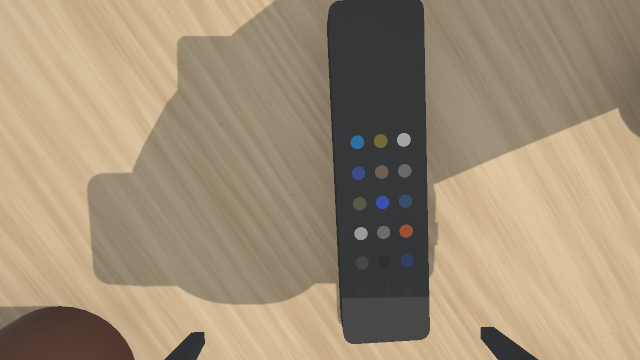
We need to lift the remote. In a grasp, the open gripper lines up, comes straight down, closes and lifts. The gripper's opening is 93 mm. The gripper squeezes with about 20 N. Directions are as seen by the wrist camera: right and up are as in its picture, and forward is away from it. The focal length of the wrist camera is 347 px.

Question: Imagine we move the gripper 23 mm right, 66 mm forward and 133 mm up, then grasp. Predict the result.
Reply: It's held firmly, and lifts cleanly.
